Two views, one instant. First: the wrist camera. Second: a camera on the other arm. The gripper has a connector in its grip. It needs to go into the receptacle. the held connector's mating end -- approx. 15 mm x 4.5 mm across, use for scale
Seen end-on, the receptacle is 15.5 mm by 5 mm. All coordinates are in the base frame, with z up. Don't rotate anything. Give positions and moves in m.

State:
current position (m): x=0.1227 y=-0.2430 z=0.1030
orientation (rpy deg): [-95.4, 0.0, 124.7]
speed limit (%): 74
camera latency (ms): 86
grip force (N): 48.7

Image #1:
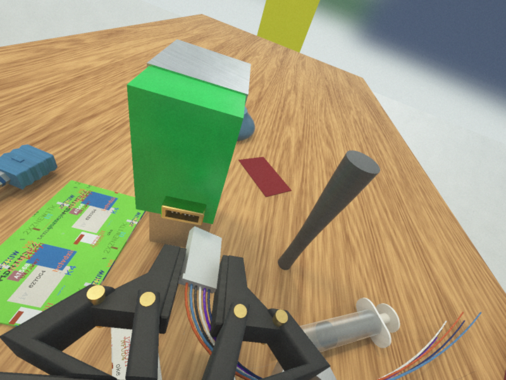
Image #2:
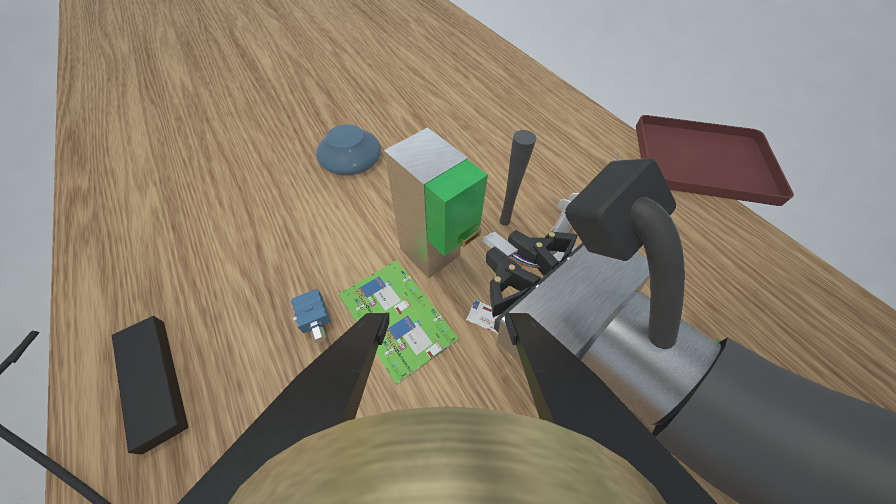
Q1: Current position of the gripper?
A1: x=0.1227 y=-0.2430 z=0.1030
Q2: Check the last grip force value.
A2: 48.7 N
